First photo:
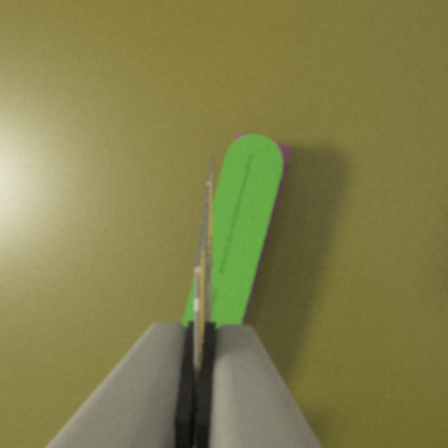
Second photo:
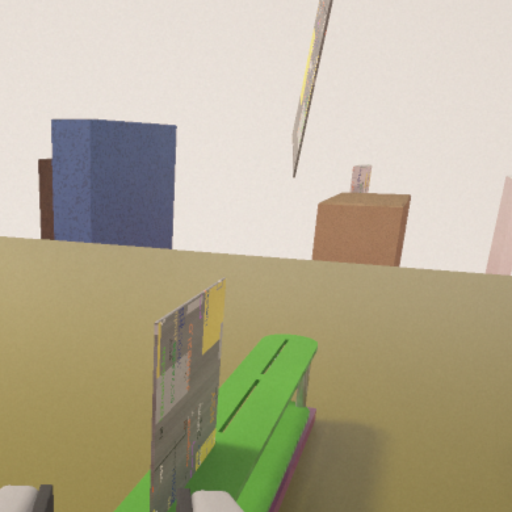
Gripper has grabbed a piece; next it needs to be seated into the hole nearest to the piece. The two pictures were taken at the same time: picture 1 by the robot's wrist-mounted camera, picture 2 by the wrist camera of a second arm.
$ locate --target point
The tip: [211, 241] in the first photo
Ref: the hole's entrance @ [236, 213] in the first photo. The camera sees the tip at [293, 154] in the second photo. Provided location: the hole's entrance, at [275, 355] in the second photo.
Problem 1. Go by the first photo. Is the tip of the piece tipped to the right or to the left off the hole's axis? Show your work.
Tip at [211, 241]
50 mm back along its center line: [204, 317]
If it were straight, that would be at [184, 257]
The difference has a component of 18.2 px to the right
At about 4.33 px/mm, that's 18.2 / 4.33 = 4.2 mm
Its back end leans asin(4.2 / 50) = 5° that way, so its tip points to the left
Answer: left
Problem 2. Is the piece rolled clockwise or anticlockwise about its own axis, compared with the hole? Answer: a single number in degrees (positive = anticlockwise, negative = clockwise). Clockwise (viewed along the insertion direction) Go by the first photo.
13
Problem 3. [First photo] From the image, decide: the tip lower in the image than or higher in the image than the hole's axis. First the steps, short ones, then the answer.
Tip at [211, 241], hole at [236, 213]
Gap along the axis ≈ 83.5 mm
Pushed straight in, it lands at [233, 227]
Its miss has a component of 13.7 px toward the bottom of the picture
Scale that way ≈ 2.22 px/mm
Offset = 13.7 / 2.22 = 6.2 mm
Answer: lower
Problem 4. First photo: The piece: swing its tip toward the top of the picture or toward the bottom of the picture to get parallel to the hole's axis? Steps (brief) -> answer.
Tip at [211, 241]
50 mm back along its center line: [204, 317]
If it were straight, that would be at [184, 257]
The difference has a component of 60.8 px toward the bottom of the picture
At about 4.3 px/mm, that's 60.8 / 4.3 = 14.1 mm
Its back end leans asin(14.1 / 50) = 16° that way, so its tip points toward the top of the picture
Answer: down
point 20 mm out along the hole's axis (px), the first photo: [233, 215]
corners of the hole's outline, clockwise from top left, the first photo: [249, 155], [253, 156], [223, 271], [219, 270]
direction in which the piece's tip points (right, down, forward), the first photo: [0.04, -0.35, 0.94]
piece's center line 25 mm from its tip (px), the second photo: [308, 84]
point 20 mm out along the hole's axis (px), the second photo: [280, 311]
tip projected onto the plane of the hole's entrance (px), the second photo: [273, 359]
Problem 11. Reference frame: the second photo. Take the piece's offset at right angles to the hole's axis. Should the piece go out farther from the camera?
Yes
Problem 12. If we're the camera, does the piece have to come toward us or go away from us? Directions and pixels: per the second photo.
away from us
